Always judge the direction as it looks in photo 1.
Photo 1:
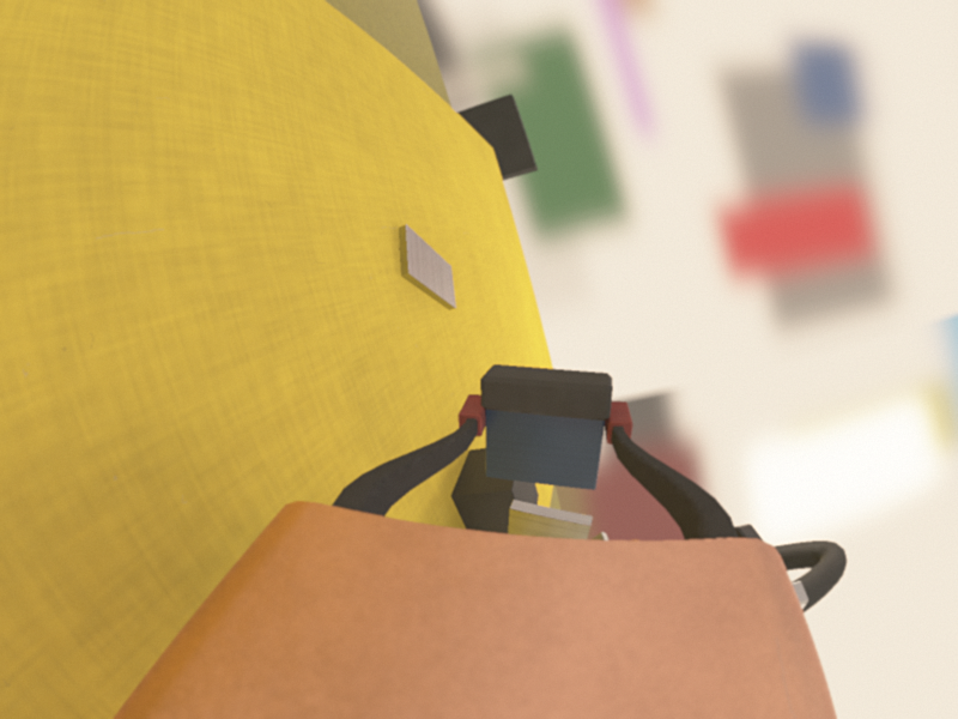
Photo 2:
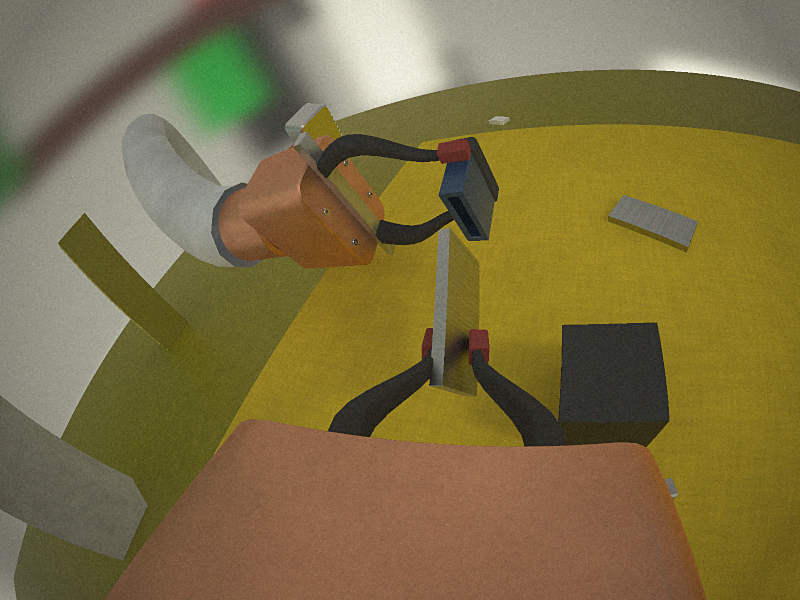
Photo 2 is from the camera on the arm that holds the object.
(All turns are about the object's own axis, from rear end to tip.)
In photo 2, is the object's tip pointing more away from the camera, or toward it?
away
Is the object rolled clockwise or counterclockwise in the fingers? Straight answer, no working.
clockwise
